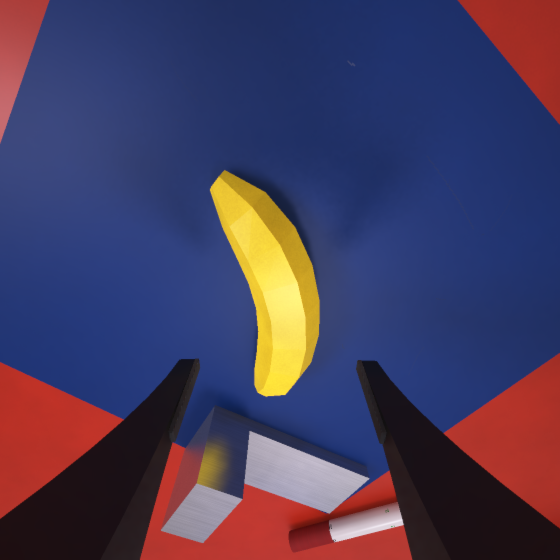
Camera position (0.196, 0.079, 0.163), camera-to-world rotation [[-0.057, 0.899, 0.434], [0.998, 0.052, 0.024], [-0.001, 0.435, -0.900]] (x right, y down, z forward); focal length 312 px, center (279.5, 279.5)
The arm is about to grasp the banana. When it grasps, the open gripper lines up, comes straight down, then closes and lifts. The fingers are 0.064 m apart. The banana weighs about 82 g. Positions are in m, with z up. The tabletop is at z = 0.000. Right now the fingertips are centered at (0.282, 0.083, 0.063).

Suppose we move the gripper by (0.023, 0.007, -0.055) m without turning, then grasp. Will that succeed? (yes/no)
yes
